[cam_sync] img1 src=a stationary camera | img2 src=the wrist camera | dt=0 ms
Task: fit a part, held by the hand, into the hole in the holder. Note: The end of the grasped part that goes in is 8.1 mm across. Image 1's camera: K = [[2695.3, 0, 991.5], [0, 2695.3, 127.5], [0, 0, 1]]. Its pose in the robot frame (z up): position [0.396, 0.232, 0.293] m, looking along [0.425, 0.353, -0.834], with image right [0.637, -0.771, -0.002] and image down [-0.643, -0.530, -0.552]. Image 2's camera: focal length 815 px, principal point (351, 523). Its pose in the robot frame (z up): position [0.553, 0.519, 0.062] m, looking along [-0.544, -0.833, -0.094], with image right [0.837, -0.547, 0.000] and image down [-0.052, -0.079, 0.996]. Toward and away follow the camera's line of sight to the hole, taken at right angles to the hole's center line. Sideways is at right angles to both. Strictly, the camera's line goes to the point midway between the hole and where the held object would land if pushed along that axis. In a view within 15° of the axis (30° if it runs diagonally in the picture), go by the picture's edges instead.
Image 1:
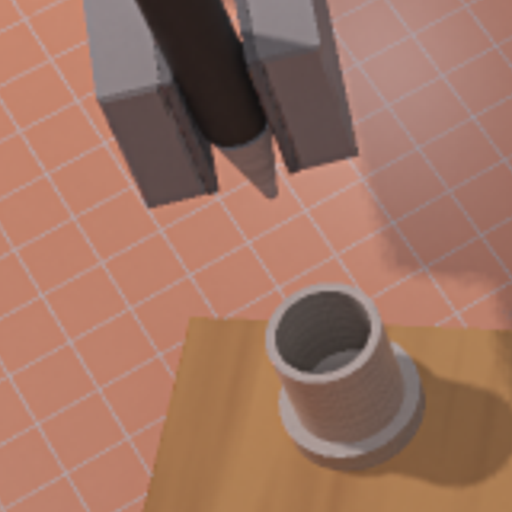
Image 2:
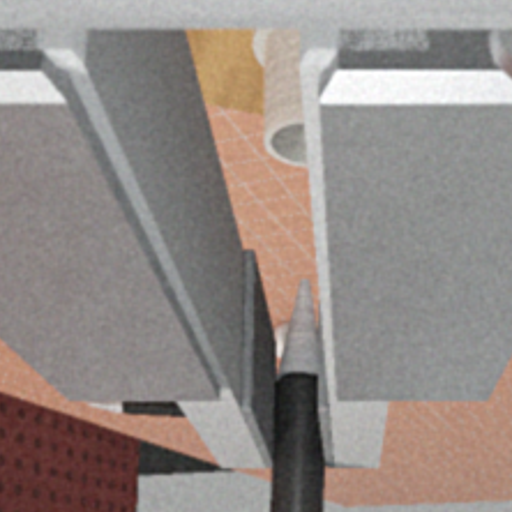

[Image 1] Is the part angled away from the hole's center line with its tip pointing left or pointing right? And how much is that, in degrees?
1 deg right

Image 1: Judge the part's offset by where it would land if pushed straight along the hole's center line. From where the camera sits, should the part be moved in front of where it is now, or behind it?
in front

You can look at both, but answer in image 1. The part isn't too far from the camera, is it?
Yes, it is.

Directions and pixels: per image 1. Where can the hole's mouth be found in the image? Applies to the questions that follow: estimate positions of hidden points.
(323, 332)

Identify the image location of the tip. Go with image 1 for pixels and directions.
(271, 194)

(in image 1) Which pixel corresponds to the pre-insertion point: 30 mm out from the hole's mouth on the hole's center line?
(271, 211)

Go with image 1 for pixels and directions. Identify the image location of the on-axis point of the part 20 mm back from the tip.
(228, 104)

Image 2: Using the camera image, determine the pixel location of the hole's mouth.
(307, 144)

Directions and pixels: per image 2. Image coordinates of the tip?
(304, 280)

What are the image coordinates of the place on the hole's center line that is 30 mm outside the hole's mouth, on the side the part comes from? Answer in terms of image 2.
(306, 312)

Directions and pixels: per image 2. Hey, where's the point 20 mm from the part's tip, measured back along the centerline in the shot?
(300, 400)

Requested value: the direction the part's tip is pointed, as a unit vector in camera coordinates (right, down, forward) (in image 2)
[0.03, -0.99, 0.10]

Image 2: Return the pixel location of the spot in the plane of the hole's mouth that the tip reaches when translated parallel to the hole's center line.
(305, 127)

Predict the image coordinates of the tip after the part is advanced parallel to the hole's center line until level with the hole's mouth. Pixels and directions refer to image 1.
(316, 300)

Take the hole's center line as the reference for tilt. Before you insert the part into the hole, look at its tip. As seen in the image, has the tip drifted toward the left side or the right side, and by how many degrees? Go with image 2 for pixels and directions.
The right side, 2 degrees

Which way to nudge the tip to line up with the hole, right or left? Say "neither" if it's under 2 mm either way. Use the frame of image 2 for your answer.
neither

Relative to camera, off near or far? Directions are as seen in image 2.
Near

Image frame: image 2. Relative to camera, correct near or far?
Far
